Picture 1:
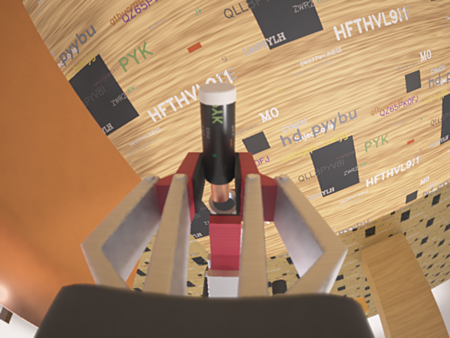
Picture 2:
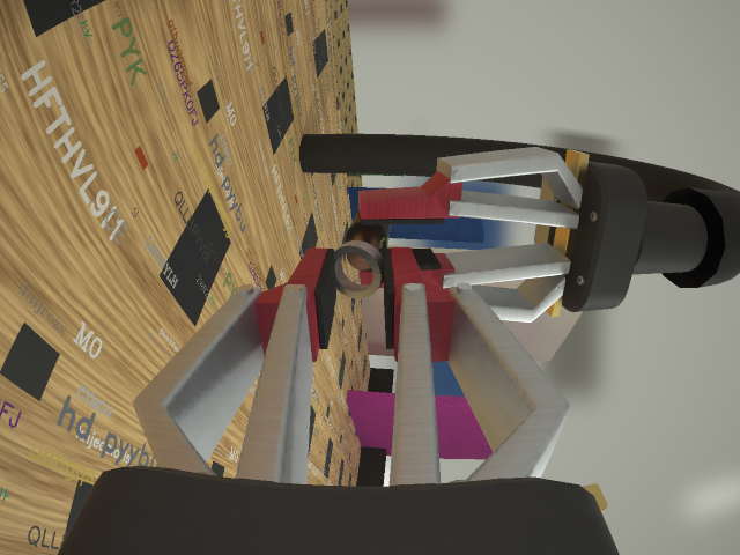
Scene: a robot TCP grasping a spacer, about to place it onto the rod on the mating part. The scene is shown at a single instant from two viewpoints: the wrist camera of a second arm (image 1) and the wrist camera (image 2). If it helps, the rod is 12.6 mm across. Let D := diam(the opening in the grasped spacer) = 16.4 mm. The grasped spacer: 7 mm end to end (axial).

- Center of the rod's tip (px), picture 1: (220, 196)
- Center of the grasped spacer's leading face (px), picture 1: (224, 201)
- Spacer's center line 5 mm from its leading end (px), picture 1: (224, 204)
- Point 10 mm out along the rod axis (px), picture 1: (220, 206)
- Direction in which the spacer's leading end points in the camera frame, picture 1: [0.00, -0.65, -0.76]
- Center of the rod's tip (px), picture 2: (361, 256)
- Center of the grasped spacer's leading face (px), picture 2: (360, 266)
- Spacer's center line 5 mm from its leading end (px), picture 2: (355, 271)
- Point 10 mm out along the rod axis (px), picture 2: (358, 265)
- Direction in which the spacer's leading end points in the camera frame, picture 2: [0.34, -0.38, 0.86]
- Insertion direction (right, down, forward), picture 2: [0.08, -0.40, 0.91]
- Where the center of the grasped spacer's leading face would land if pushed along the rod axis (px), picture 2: (361, 262)
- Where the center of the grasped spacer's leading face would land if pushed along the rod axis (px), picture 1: (224, 196)
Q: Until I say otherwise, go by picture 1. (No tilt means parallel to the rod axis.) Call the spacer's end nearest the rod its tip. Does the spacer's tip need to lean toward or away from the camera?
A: It needs to lean away from the camera.
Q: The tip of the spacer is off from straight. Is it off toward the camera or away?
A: toward
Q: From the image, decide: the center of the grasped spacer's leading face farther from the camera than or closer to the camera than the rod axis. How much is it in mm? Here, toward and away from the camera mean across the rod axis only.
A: 0.0 mm
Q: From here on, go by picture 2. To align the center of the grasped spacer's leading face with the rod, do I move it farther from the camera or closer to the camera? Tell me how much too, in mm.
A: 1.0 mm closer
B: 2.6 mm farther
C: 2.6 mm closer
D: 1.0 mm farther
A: C
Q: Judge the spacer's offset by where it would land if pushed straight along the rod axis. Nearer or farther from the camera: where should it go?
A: nearer
